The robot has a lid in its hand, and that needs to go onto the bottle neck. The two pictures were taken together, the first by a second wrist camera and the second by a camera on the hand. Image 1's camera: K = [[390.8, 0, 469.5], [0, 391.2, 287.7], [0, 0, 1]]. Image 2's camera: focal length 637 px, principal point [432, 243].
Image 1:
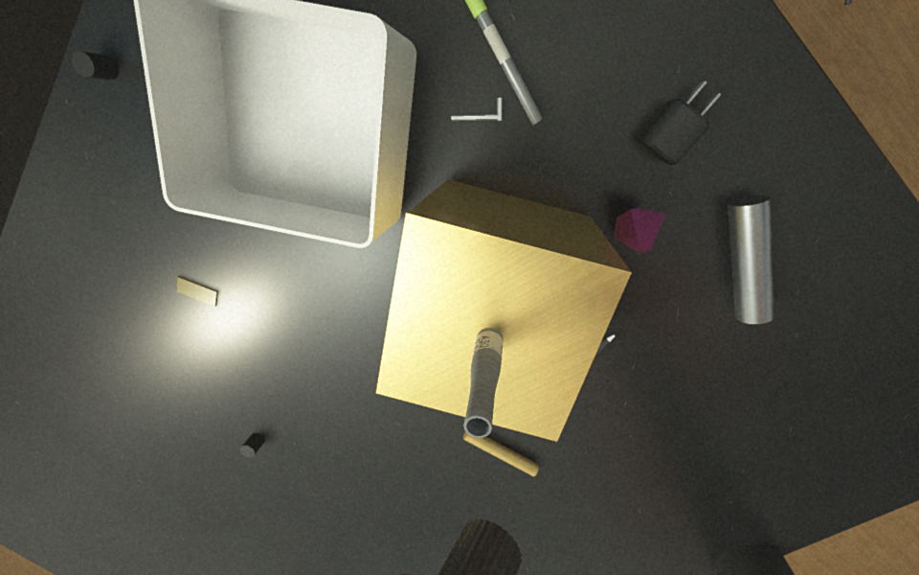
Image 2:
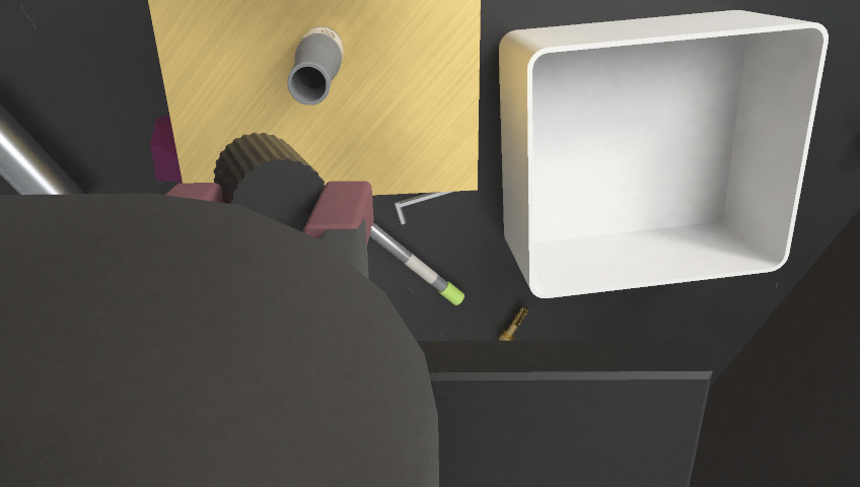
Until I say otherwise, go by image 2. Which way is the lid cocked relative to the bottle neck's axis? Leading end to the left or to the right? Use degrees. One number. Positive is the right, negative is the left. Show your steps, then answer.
Leading end at [258, 175]
10 mm back along its center line: [269, 189]
If it were straight, that would be at [251, 192]
The difference has a component of 18.0 px to the right
At about 5.35 px/mm, that's 18.0 / 5.35 = 3.4 mm
Its tail end leans asin(3.4 / 10) = 20° that way, so its leading end points to the left
Final answer: -20
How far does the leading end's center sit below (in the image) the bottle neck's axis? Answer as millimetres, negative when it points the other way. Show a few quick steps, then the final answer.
Leading end at [258, 175], bottle neck at [308, 84]
Gap along the axis ≈ 52.0 mm
Pushed straight on, it lands at [285, 114]
Its miss has a component of 30.0 px toward the bottom of the picture
Scale that way ≈ 3.65 px/mm
Offset = 30.0 / 3.65 = 8.2 mm
Final answer: 8.2
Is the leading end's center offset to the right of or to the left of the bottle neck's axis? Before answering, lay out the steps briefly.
Leading end at [258, 175], bottle neck at [308, 84]
Gap along the axis ≈ 52.0 mm
Pushed straight on, it lands at [285, 114]
Its miss has a component of 26.0 px to the left
Scale that way ≈ 3.68 px/mm
Offset = 26.0 / 3.68 = 7.1 mm
Final answer: left
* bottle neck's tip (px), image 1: [477, 427]
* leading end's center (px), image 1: [491, 545]
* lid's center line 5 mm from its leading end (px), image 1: [484, 561]
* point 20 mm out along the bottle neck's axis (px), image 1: [472, 466]
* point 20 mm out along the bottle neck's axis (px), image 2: [302, 100]
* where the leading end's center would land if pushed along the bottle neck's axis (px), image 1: [499, 416]
